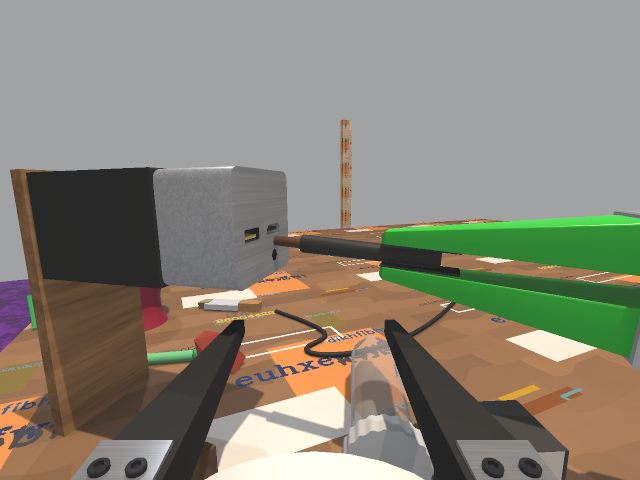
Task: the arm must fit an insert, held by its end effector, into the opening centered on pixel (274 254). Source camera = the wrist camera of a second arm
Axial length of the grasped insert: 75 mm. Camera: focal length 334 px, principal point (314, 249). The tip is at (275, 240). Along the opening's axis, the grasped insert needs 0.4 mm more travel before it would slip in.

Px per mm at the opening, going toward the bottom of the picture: 2.1
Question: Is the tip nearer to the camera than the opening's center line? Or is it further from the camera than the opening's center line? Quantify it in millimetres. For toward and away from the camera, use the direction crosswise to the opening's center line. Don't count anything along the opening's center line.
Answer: 0.1 mm nearer
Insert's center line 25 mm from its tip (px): (324, 245)
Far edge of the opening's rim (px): (276, 254)
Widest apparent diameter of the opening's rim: 11 px
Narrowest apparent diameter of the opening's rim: 4 px
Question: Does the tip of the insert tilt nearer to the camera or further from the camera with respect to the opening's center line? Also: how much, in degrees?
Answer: 5° further
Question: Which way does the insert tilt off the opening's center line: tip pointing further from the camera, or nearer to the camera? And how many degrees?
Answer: 5° further
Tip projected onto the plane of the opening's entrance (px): (274, 240)
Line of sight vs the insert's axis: 61°
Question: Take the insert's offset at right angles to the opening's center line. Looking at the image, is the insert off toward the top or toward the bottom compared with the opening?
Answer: It's off toward the top of the image.
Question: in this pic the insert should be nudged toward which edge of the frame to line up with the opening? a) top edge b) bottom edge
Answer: b
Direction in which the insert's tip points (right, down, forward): [-0.92, -0.11, 0.37]
